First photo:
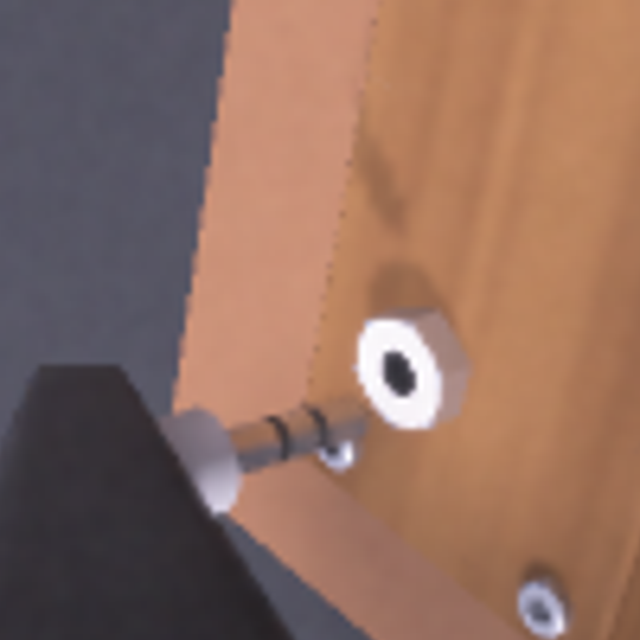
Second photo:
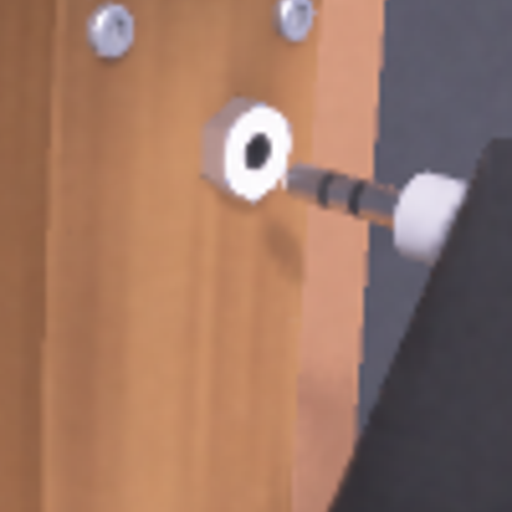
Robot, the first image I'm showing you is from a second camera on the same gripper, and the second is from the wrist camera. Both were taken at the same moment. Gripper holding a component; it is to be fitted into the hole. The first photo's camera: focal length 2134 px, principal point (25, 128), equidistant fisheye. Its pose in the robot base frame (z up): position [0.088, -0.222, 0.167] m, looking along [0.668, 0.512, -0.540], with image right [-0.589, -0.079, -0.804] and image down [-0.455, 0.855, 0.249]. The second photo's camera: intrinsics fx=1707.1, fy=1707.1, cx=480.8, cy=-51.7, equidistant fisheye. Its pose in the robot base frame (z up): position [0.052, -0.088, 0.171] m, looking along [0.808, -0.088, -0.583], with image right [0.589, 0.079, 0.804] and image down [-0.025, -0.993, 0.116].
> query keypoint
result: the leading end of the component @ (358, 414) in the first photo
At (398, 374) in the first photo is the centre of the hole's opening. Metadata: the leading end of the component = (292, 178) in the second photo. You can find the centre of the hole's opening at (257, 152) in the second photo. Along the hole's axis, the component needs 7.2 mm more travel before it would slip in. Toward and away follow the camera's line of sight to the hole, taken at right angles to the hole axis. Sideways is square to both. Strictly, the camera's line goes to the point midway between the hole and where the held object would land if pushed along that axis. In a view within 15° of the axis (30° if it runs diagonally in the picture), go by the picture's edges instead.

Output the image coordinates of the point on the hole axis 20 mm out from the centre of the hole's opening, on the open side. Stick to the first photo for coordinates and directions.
(204, 460)
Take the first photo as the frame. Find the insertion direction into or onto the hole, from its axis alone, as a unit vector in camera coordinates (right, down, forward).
[0.80, -0.25, 0.54]
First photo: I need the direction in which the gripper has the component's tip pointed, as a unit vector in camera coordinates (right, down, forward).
[0.86, -0.16, 0.49]
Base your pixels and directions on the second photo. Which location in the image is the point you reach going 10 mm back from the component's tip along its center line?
(380, 204)
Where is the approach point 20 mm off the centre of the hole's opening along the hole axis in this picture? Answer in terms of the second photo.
(418, 194)
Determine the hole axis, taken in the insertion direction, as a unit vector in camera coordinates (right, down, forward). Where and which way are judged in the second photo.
[-0.80, -0.12, 0.58]
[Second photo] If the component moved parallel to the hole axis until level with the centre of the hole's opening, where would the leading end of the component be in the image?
(237, 163)
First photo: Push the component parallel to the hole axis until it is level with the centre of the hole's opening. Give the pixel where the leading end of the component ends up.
(424, 383)
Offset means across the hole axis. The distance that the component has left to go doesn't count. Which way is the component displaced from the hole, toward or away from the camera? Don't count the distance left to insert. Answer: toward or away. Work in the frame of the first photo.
toward
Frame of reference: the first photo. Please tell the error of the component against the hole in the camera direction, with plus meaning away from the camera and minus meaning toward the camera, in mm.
-2.4 mm
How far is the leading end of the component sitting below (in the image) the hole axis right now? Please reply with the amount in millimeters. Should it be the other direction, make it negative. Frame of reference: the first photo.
+1.6
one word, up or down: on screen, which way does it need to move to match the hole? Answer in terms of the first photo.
up
